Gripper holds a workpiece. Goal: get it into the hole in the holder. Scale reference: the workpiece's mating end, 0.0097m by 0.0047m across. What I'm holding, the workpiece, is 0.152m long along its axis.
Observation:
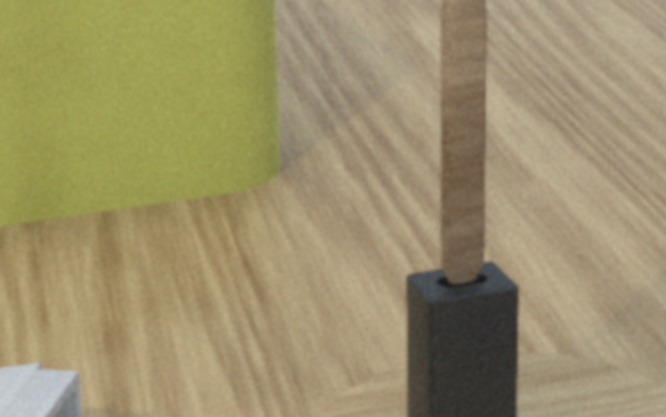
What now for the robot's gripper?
Twist the workpiece 7° clockwise, as seen from its top. Then slide it straight in.
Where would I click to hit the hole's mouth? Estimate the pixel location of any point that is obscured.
(462, 280)
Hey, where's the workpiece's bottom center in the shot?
(462, 279)
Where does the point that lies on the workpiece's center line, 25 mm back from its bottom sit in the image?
(463, 164)
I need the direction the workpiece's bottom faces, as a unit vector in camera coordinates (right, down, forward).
[-0.01, 0.96, 0.29]
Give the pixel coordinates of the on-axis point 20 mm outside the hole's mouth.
(462, 188)
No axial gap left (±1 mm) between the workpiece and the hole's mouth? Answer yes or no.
yes
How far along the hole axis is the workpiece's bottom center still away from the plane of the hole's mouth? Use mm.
0.2 mm
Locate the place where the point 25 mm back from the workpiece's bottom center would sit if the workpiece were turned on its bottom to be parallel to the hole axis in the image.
(462, 165)
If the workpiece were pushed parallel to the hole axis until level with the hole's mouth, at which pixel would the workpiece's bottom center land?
(462, 280)
